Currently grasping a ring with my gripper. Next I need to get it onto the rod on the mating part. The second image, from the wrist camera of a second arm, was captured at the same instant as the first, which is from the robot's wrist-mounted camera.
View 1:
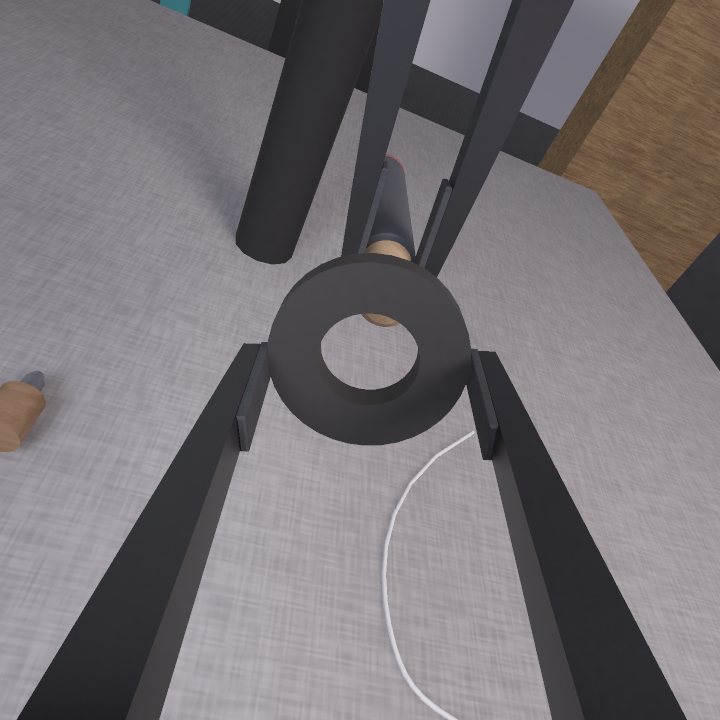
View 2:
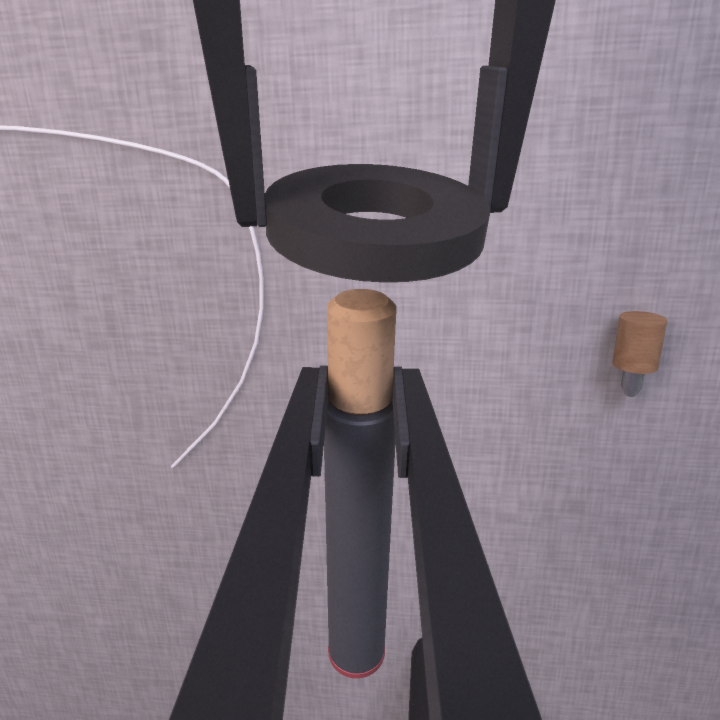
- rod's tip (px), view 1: (386, 304)
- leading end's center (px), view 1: (369, 347)
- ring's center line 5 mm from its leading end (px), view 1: (368, 356)
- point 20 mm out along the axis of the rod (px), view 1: (387, 343)
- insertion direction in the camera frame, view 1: [0.03, -0.53, 0.85]
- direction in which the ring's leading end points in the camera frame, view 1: [0.04, -0.43, 0.90]
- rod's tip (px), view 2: (361, 299)
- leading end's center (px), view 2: (375, 232)
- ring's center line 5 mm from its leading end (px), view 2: (376, 210)
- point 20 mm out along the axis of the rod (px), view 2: (363, 209)
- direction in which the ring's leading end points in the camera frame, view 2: [-0.05, 0.82, 0.57]
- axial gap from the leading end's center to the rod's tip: 14 mm
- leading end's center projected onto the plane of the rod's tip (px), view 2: (373, 289)
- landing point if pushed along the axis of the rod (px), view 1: (370, 320)
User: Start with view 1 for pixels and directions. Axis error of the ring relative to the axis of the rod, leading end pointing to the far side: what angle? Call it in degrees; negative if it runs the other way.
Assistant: 6
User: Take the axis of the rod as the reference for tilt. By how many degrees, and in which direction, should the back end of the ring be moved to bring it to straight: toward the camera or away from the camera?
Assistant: 6°, away from the camera
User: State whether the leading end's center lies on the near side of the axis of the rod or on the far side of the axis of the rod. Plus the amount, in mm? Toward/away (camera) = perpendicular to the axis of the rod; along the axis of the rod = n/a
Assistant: far side, 5 mm
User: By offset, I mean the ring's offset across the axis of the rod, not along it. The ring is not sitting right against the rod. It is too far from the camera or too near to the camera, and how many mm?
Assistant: Too far from the camera, by 5 mm.
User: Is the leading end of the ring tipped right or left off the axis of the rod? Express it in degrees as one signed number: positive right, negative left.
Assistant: 0
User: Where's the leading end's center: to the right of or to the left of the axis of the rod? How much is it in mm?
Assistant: left, 4 mm
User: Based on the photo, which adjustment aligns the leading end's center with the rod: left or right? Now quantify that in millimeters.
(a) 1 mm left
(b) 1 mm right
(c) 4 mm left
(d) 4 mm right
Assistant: d
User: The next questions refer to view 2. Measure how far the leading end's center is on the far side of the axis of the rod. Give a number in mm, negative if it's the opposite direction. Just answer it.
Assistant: 6
